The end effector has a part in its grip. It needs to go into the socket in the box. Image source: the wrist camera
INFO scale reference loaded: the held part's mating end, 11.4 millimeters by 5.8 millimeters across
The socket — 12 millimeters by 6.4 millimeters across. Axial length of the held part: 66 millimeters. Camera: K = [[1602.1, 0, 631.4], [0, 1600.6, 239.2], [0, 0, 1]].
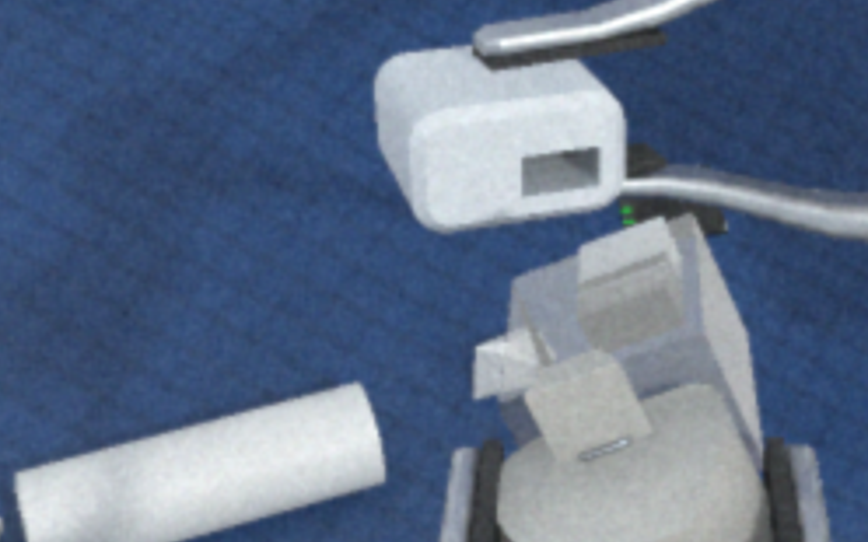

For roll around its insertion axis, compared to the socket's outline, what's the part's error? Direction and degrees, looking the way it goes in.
Counterclockwise 22°
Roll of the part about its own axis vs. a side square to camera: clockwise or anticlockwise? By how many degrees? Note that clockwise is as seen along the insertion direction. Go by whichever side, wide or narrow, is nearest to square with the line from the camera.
22° anticlockwise
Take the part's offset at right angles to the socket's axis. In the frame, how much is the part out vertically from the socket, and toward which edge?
1.8 mm, toward the top edge
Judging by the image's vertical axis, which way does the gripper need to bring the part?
Down
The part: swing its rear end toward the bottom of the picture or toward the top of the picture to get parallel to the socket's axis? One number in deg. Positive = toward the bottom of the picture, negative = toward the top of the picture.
-2
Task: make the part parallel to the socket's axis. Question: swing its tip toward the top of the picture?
No
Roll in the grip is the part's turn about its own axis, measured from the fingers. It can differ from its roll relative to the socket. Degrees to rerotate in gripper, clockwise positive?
+22°
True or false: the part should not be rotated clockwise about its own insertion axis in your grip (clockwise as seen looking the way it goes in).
False
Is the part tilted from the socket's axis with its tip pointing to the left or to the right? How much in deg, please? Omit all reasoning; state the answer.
18° right
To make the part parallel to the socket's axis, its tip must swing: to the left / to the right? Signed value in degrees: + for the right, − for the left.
-18
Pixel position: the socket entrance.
[561, 171]
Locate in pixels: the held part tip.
[629, 248]
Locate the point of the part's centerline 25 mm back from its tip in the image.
[631, 351]
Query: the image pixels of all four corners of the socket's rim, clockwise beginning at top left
[520, 156], [599, 146], [600, 185], [522, 197]
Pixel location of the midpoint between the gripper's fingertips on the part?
[633, 468]
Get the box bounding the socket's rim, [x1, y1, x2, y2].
[520, 146, 600, 197]
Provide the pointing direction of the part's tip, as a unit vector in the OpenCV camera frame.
[-0.01, -0.47, 0.88]
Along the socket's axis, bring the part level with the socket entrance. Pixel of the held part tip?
[560, 160]
